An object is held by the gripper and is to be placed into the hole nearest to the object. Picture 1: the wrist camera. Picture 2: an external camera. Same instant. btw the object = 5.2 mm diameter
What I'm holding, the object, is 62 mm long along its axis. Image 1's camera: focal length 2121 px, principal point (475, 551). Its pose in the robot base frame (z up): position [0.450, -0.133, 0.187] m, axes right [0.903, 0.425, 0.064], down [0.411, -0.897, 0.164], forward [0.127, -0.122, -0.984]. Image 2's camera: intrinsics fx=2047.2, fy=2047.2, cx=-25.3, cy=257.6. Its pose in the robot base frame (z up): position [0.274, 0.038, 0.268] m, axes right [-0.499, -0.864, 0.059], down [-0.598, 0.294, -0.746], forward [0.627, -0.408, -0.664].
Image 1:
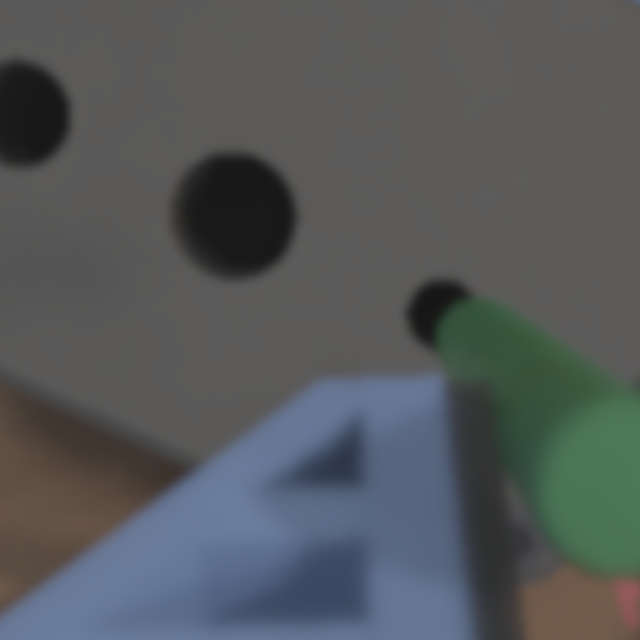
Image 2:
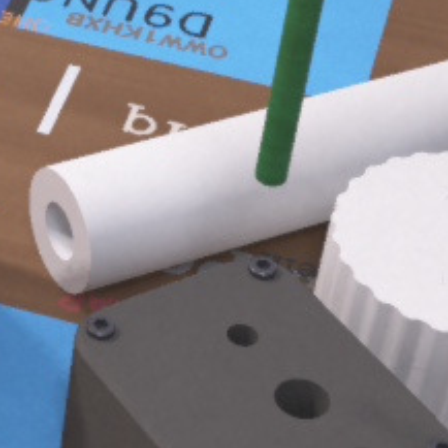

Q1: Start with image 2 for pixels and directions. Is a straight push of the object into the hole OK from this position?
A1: Not yet. Shift the object 0.6 mm right. Then guide it straight in.
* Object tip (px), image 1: (481, 343)
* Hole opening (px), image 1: (442, 315)
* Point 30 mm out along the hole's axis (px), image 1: (467, 343)
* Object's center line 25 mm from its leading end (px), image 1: (517, 380)
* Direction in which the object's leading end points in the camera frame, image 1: [-0.06, -0.16, 0.98]
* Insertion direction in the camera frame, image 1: [-0.06, -0.16, 0.98]
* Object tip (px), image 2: (270, 177)
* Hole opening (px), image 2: (242, 335)
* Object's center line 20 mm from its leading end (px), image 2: (290, 75)
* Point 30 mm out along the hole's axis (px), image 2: (270, 199)
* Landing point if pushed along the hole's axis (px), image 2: (239, 334)
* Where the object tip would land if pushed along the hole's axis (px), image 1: (450, 311)
